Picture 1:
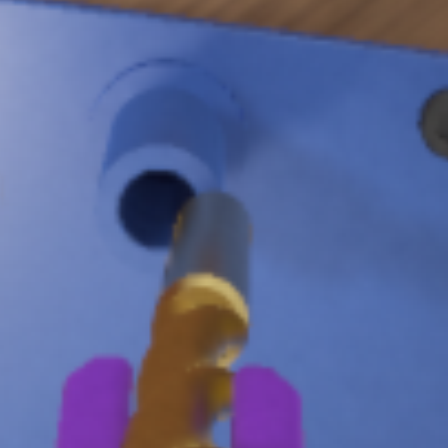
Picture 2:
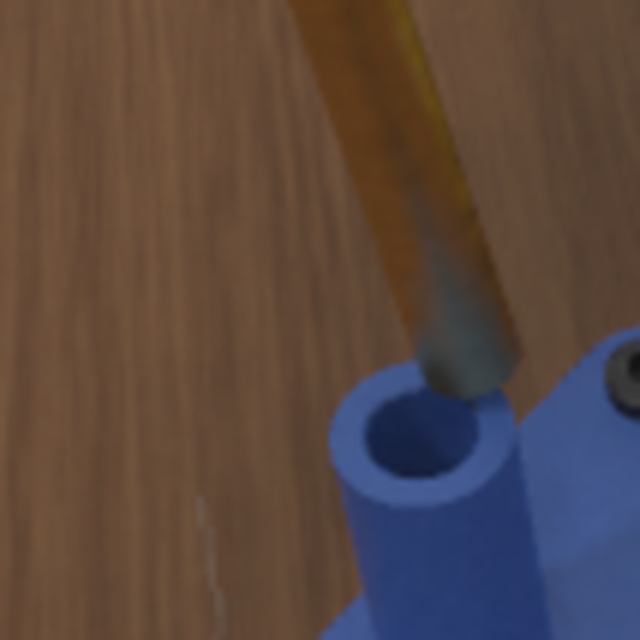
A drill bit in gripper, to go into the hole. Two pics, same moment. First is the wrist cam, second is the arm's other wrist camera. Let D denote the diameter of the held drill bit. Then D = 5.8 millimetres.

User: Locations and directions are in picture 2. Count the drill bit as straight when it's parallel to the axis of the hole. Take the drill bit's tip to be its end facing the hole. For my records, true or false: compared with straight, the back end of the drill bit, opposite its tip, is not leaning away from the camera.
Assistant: False
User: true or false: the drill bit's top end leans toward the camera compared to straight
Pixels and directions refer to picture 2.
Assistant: false
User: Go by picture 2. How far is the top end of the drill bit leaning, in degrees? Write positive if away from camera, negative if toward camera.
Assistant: +4°
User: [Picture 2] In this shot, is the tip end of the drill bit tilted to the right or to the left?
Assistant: It's tilted to the right.
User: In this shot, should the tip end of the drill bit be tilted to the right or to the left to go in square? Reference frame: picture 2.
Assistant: It should be tilted to the left.
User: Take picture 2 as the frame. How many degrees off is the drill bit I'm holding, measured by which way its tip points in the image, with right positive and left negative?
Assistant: 6°
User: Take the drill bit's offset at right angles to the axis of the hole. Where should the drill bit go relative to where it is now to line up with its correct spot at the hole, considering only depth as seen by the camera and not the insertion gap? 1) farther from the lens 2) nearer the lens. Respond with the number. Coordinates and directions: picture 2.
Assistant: 2
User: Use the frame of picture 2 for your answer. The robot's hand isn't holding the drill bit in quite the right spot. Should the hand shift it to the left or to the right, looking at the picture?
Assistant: It should shift it to the left.
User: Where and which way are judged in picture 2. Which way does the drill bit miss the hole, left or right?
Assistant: right
